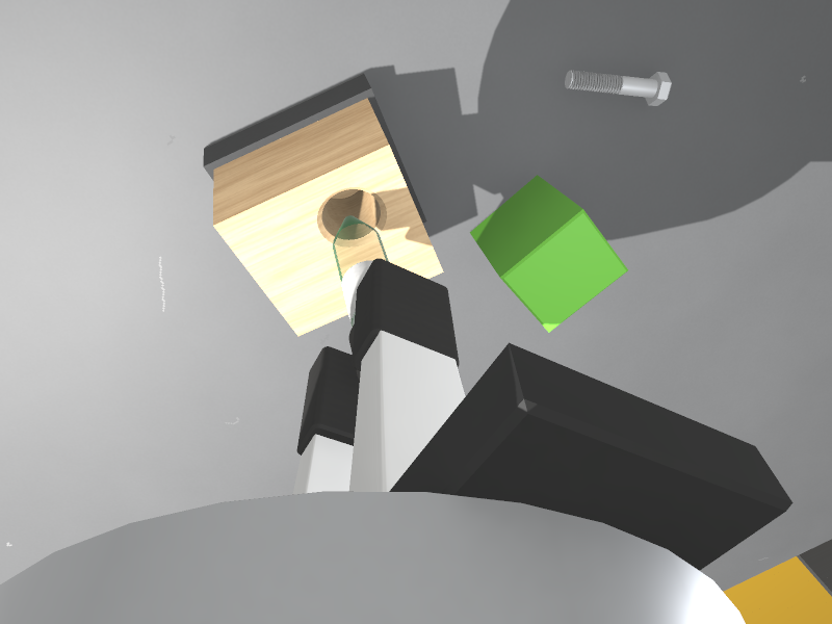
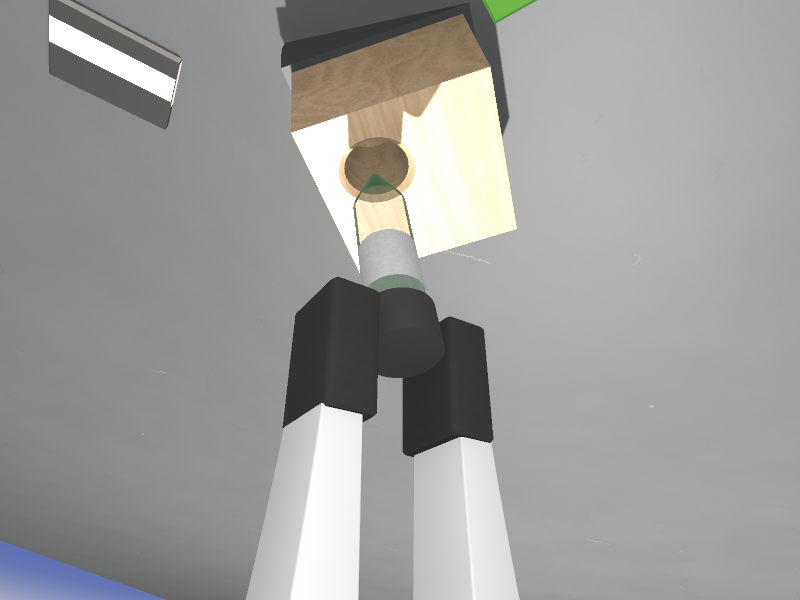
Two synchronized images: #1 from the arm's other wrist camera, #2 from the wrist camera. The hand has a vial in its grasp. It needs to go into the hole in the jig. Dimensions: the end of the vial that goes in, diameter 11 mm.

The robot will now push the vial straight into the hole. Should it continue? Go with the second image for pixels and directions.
Yes. It's lined up and straight, so slide it straight in.
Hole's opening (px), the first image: (352, 218)
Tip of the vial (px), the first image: (349, 220)
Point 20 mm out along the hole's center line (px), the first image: (367, 269)
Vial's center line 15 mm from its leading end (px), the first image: (361, 258)
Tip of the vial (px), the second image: (375, 179)
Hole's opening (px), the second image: (377, 171)
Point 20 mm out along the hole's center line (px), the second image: (387, 231)
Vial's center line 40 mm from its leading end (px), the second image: (398, 318)
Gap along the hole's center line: 2 mm
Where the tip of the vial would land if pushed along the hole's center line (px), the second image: (374, 174)
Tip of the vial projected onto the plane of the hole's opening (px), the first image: (348, 216)
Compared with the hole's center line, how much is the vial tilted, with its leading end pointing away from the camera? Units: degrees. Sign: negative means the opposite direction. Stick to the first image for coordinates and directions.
0
